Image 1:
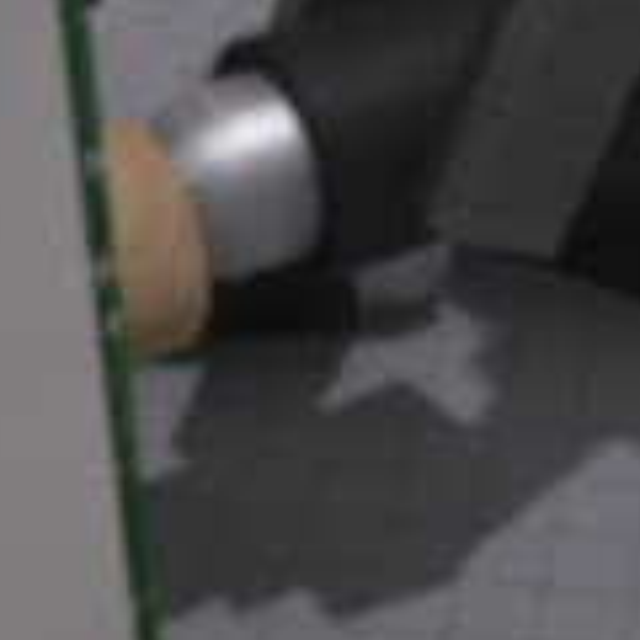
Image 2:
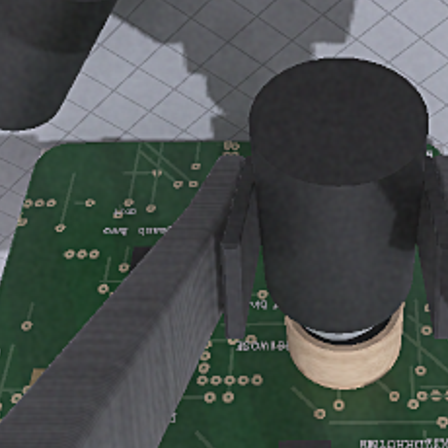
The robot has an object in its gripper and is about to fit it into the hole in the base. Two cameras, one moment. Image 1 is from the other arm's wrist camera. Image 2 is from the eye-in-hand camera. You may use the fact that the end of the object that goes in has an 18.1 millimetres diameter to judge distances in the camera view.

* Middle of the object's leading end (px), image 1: (157, 201)
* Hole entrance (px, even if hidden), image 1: (153, 231)
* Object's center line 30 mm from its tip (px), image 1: (429, 112)
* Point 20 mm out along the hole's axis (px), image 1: (337, 166)
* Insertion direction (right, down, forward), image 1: [-0.84, 0.24, -0.48]
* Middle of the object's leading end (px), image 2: (338, 307)
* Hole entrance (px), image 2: (343, 299)
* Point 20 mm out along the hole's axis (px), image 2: (342, 233)
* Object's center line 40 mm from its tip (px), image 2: (338, 157)
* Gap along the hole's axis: 1 mm
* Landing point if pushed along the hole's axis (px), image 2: (338, 311)
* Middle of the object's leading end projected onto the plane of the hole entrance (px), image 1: (146, 205)
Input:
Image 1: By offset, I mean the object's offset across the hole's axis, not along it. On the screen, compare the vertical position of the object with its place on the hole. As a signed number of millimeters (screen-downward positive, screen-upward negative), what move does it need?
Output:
+2 mm
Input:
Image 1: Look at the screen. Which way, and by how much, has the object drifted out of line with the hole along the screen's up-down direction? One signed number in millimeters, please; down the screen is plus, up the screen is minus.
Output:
-2 mm
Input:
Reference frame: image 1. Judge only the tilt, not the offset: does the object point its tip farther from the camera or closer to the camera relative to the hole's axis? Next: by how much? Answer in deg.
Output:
0°
